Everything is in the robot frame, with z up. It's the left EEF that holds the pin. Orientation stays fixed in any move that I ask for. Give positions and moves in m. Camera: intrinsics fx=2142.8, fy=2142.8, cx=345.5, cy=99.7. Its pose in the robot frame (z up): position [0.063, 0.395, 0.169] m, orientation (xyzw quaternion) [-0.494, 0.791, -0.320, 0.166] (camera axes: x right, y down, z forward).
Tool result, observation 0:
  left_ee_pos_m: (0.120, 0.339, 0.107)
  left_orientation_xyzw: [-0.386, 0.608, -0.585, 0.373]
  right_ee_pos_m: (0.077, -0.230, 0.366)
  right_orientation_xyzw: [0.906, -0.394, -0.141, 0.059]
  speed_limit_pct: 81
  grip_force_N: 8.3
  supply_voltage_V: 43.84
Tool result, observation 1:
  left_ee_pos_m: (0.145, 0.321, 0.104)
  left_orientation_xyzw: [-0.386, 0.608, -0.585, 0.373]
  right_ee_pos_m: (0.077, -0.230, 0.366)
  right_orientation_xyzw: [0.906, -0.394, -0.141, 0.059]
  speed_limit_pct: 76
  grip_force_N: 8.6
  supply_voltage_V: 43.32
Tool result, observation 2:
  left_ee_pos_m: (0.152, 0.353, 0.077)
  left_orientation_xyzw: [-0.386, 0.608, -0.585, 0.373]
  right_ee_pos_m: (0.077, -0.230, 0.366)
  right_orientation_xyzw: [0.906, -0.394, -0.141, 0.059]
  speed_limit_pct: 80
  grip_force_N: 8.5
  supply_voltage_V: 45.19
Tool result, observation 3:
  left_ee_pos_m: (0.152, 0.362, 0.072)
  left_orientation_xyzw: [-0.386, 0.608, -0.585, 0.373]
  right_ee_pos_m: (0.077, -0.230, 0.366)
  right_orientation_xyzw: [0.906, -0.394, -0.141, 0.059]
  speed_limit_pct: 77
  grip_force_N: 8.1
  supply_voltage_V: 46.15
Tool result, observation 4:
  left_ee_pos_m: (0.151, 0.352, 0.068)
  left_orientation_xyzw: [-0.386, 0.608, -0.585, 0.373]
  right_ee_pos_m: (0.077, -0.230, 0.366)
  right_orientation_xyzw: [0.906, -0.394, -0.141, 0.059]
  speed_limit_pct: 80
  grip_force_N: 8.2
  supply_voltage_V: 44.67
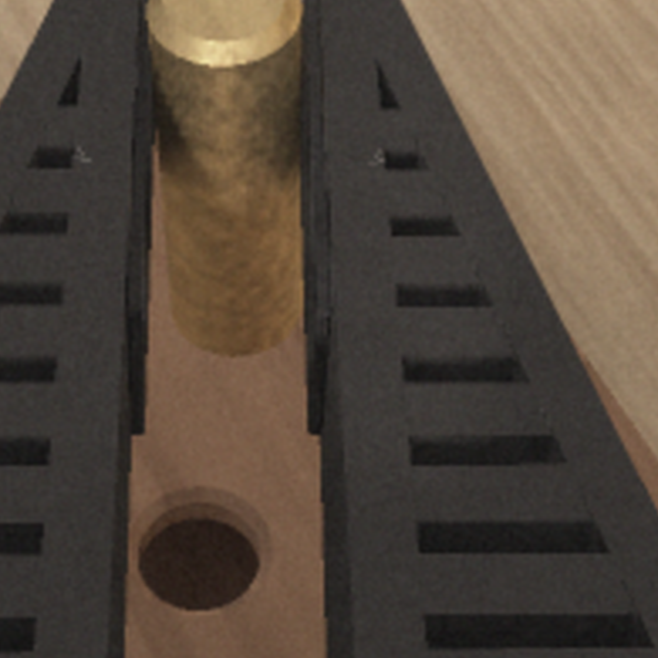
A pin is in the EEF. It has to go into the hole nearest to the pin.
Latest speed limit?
80%
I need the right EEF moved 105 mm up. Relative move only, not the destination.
(0.000, 0.000, 0.105)
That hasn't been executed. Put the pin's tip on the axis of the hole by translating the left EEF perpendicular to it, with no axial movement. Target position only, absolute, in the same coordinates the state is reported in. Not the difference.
(0.149, 0.356, 0.068)
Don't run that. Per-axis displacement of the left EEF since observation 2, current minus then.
(-0.001, -0.001, -0.009)
